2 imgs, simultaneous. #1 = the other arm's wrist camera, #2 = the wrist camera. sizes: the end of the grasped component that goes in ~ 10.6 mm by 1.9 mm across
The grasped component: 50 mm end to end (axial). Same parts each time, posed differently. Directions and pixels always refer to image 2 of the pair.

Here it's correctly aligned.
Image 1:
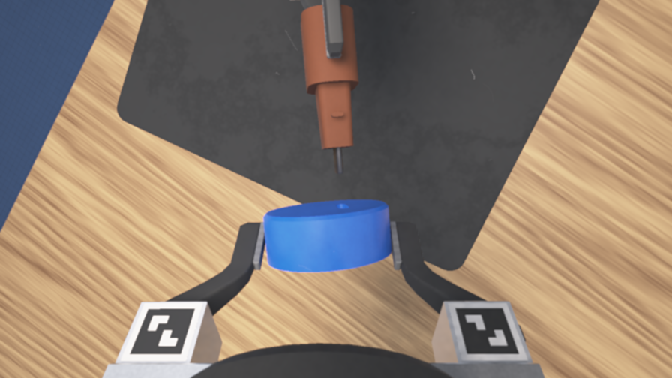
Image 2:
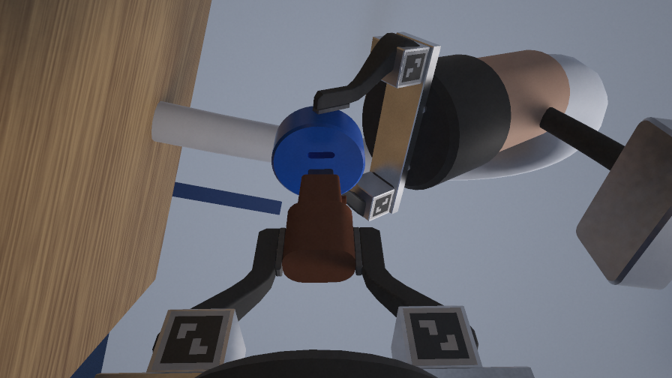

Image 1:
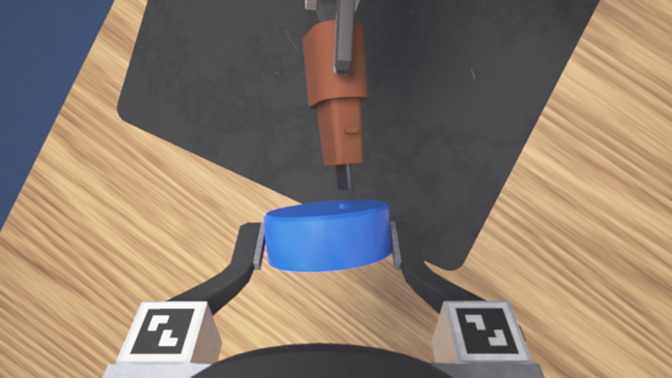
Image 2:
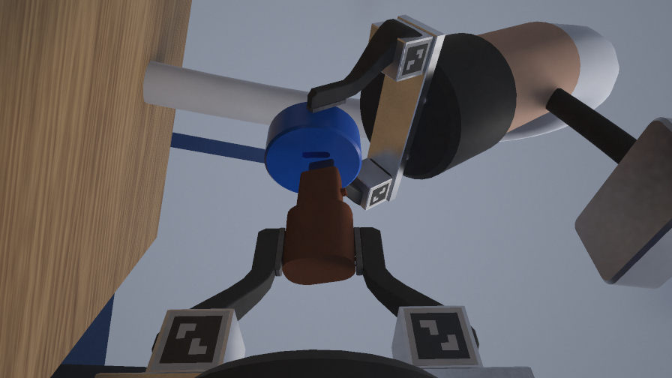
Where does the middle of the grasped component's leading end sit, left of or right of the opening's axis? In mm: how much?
Right, 2.4 mm

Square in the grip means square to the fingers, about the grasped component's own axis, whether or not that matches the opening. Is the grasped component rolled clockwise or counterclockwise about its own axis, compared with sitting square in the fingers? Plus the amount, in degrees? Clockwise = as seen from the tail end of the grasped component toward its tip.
Counterclockwise, 14°

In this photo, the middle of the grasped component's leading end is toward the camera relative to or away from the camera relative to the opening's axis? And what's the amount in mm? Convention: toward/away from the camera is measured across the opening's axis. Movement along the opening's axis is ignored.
Toward, 1.3 mm

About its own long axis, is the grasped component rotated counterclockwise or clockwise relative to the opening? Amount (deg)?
Counterclockwise, 14°
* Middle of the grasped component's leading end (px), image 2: (321, 162)
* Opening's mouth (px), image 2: (315, 155)
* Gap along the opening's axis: 5.7 mm
